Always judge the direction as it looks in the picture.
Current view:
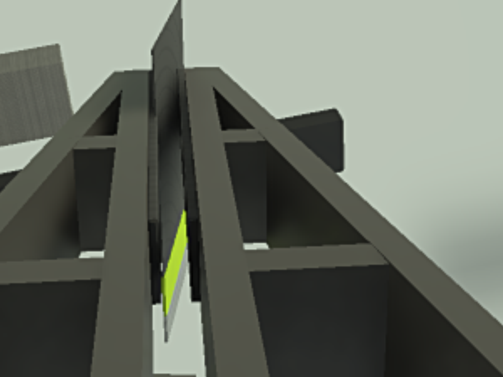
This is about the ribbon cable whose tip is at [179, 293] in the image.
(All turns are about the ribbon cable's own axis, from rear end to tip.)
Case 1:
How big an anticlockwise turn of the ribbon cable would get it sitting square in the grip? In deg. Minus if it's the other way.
10
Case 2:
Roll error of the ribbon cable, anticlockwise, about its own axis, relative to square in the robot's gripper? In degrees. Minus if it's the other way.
-10
